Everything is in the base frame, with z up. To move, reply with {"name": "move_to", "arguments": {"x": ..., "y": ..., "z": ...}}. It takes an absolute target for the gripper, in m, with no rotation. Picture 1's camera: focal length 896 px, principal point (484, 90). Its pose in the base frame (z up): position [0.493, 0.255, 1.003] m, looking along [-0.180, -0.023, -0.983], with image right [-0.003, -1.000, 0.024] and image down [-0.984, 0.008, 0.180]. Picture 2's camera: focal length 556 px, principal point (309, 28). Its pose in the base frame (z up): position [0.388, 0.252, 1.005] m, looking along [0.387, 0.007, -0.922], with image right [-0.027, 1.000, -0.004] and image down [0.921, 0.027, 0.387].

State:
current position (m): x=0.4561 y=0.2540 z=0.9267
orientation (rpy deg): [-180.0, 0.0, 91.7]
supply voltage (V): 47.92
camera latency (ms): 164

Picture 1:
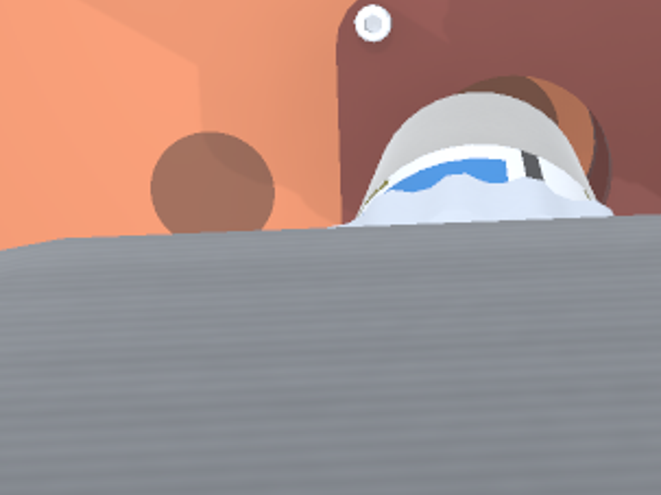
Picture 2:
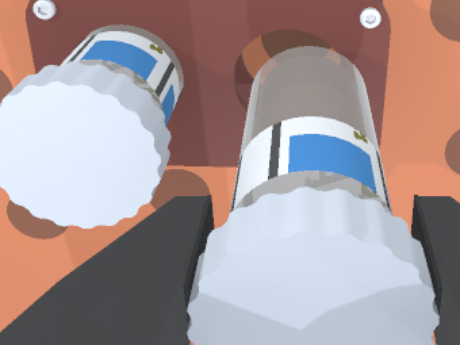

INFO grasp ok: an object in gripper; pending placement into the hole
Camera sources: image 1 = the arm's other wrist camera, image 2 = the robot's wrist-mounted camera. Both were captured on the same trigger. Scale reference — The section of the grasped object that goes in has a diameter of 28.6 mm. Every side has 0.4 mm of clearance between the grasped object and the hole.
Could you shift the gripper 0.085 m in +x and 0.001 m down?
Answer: {"name": "move_to", "arguments": {"x": 0.5411, "y": 0.2540, "z": 0.9257}}
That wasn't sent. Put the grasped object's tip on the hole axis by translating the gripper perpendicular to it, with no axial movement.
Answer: {"name": "move_to", "arguments": {"x": 0.4564, "y": 0.2489, "z": 0.9267}}
